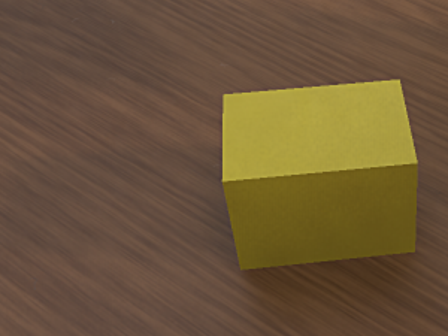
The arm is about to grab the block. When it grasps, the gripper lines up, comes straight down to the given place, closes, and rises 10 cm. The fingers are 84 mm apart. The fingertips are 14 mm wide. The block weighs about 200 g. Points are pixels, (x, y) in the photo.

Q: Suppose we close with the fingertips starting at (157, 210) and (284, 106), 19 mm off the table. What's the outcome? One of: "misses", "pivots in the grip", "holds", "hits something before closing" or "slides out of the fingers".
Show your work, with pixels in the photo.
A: Way in: clear.
The fingers overlap it by 37 mm from their tips.
They meet a corner or a slope.
That's too steep for friction to hold.
Answer: slides out of the fingers
